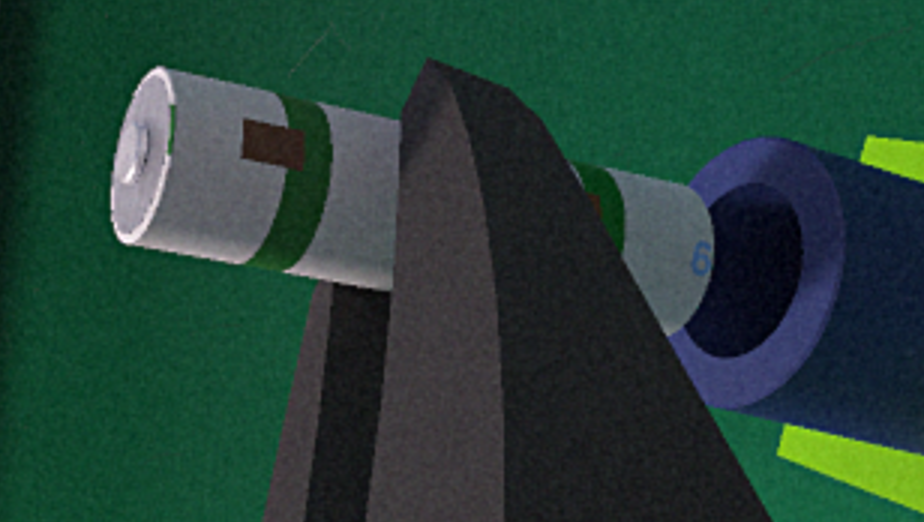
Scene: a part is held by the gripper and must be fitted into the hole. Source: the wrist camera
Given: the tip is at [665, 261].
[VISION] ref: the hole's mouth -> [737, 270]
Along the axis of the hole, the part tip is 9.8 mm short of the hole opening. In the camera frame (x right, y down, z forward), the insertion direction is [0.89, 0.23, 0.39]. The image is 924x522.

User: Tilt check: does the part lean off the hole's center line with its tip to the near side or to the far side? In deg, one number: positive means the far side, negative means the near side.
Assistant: -2
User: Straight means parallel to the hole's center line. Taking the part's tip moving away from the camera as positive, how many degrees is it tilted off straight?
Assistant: -2°
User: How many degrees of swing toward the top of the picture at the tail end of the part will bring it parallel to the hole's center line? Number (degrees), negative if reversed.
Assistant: 3
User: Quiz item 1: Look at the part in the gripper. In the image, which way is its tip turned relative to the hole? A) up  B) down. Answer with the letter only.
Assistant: A
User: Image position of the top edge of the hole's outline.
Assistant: [762, 183]
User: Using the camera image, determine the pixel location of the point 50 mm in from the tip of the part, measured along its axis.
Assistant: [273, 182]
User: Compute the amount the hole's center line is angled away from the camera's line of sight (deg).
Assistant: 50°
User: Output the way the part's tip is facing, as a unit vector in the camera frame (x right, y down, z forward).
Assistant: [0.92, 0.18, 0.36]
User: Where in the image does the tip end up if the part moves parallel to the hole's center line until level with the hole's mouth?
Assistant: [731, 279]
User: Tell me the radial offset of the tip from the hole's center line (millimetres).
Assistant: 1 mm
